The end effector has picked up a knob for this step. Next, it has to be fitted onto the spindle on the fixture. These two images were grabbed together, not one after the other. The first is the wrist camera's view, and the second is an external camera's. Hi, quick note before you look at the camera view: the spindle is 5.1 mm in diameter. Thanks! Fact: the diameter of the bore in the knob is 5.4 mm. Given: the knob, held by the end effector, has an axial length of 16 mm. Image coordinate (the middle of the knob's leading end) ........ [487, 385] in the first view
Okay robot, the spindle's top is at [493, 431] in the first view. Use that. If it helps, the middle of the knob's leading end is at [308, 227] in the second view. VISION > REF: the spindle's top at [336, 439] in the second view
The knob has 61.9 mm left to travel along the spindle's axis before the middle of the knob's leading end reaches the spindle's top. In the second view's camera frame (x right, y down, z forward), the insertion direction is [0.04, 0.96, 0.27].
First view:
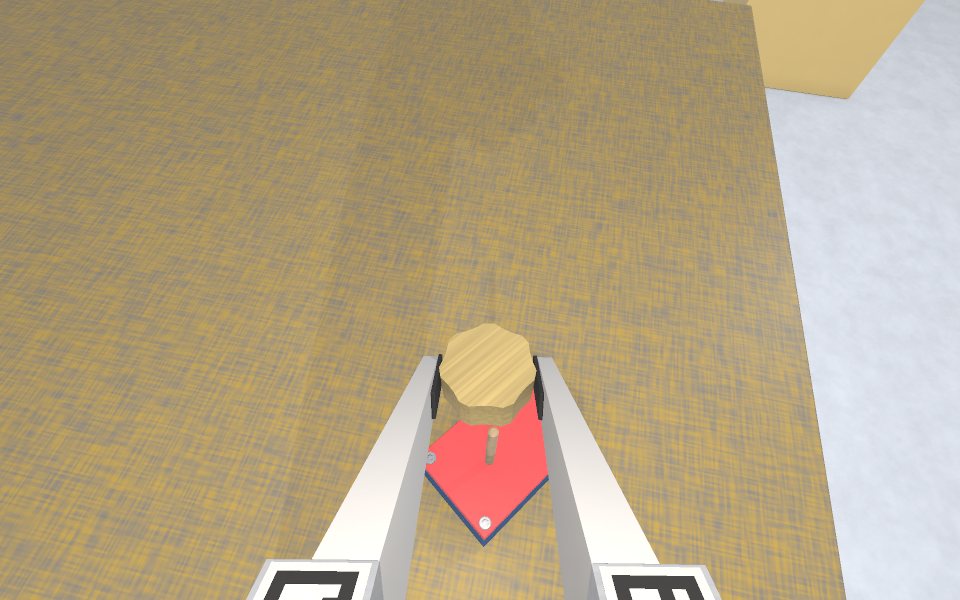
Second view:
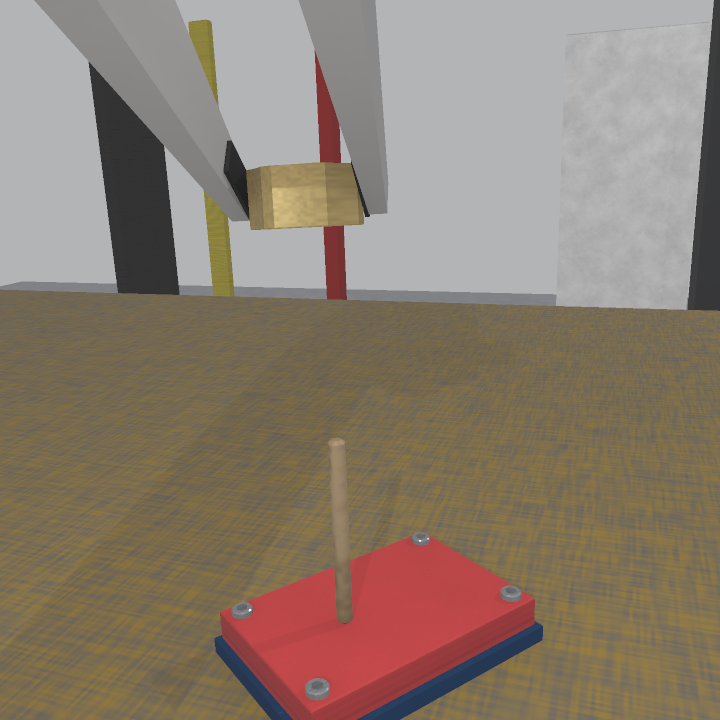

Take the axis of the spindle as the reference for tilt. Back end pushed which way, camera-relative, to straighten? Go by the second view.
Toward the camera.
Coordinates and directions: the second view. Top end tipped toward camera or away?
away
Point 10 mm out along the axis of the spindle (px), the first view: [494, 424]
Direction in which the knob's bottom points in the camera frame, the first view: [0.00, 0.58, 0.81]
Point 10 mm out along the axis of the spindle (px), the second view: [334, 407]
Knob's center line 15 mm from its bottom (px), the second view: [305, 170]
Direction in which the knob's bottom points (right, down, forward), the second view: [0.05, 0.98, 0.19]
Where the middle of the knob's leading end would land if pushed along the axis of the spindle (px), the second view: [320, 441]
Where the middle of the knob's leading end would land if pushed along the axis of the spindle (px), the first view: [483, 433]
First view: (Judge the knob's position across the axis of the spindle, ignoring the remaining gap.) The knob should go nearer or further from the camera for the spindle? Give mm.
Further, 1.8 mm.
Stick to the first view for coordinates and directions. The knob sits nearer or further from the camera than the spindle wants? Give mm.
Nearer, 1.8 mm.
